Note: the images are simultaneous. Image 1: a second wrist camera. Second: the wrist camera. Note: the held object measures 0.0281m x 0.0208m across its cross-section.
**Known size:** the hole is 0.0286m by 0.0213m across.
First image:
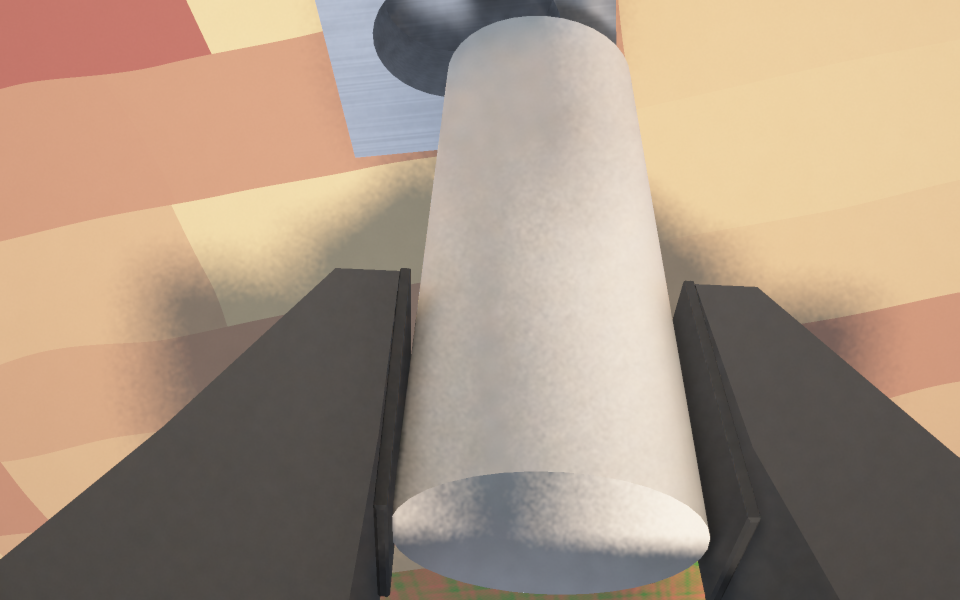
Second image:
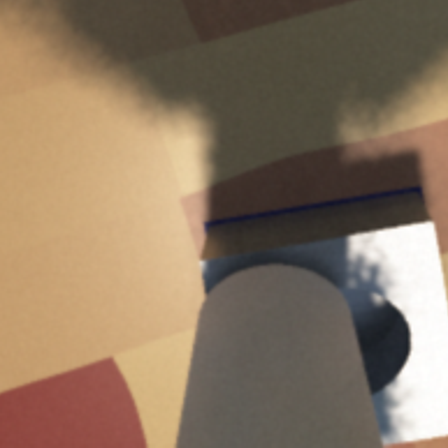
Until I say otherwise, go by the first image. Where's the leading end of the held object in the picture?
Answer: [538, 80]
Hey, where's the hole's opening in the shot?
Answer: [466, 34]
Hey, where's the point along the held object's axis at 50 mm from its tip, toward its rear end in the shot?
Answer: [543, 312]
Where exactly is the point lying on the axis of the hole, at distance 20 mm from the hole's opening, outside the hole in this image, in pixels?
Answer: [463, 100]
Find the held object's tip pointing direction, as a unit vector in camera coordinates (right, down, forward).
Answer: [0.04, -0.70, 0.71]
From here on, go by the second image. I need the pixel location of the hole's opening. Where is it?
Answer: [336, 346]
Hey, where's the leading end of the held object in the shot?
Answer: [274, 322]
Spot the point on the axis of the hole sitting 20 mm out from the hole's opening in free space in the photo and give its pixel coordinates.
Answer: [343, 407]
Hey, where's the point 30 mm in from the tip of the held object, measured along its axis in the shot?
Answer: [277, 409]
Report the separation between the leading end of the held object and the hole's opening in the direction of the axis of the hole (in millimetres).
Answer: 2.6 mm
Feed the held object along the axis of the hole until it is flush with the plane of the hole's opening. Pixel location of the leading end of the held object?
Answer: [274, 316]
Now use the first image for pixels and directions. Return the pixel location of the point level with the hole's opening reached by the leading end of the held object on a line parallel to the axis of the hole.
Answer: [538, 71]
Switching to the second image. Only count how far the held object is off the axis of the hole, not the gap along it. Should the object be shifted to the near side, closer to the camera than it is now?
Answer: No
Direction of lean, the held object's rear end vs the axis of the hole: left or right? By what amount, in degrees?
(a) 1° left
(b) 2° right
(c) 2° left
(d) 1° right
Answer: b
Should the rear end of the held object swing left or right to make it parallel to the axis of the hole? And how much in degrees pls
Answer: left, 2°
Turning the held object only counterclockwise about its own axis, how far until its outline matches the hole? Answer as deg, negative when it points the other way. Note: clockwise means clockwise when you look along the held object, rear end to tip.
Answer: +10
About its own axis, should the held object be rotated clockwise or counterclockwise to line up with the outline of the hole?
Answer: counterclockwise
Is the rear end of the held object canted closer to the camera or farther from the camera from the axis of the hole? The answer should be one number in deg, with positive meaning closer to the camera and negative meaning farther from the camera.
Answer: +2
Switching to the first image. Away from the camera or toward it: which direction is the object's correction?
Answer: Toward the camera.
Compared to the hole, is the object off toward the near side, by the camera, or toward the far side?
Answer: Toward the far side, 6.5 mm.
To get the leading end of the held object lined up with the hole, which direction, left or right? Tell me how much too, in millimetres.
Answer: left, 10.8 mm
